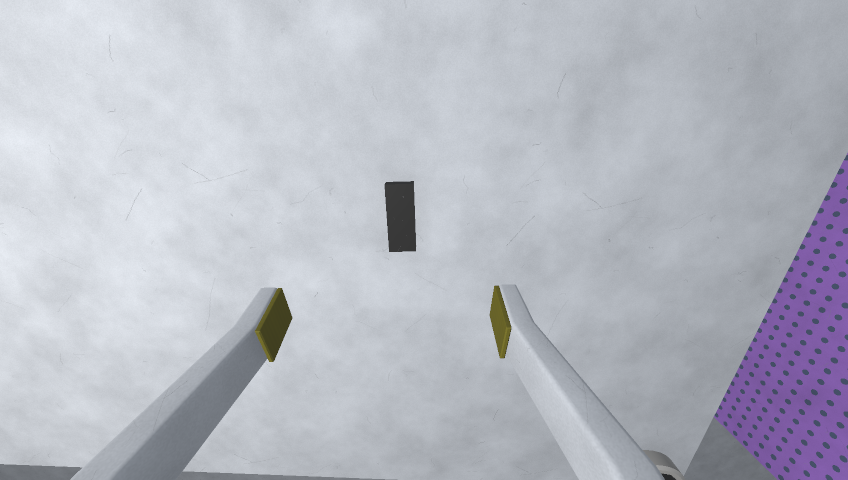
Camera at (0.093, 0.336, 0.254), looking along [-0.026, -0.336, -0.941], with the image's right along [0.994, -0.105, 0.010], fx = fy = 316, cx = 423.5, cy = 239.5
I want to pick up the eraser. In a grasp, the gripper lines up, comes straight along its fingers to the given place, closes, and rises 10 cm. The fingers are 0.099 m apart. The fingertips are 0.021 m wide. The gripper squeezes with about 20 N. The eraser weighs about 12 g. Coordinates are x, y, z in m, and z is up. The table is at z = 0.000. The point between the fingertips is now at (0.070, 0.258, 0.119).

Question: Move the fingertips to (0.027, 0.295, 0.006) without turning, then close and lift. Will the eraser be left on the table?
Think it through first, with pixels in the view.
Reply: Open fingertips: (279, 192) and (405, 190)
Their height above the table: 0.006 m
Way in: a finger hits the eraser at (414, 206).
Answer: Yes.
